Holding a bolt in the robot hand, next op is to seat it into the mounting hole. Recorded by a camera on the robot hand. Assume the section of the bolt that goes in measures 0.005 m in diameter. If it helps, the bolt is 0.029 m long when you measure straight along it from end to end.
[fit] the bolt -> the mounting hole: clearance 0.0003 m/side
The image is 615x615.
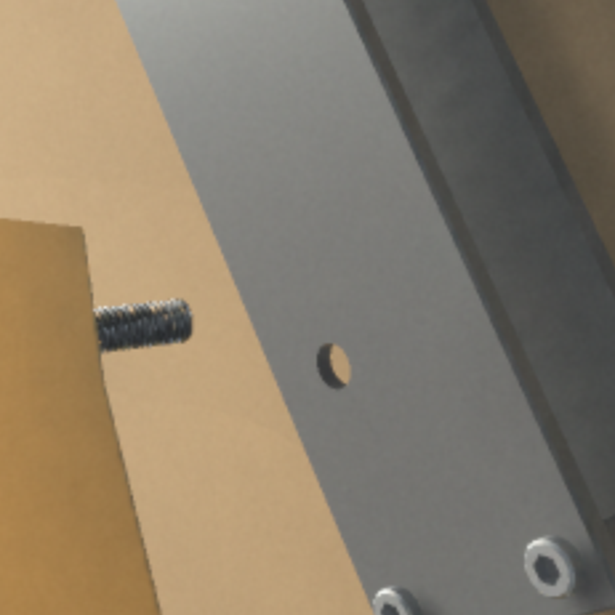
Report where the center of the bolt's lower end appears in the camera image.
(183, 320)

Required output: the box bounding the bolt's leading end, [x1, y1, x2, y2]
[172, 299, 194, 342]

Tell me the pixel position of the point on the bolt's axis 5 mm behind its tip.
(142, 325)

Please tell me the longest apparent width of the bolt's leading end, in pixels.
44 px

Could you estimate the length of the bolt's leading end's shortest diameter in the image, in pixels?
21 px

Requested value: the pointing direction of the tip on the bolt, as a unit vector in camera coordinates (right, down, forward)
[0.94, -0.11, 0.34]

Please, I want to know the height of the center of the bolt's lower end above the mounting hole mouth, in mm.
19 mm

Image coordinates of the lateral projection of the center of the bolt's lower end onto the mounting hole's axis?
(202, 405)

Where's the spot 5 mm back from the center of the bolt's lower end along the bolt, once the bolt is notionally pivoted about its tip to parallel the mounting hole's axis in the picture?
(146, 330)

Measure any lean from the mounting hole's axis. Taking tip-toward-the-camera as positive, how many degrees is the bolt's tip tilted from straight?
6.2 degrees

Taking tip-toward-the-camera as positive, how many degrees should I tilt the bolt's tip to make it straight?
-6.2 degrees

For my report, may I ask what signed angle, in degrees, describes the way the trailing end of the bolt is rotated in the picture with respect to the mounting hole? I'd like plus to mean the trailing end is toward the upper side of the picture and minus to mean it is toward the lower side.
+7.4°

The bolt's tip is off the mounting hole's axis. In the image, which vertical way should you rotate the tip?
Up

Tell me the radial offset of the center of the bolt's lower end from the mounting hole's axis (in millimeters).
10 mm
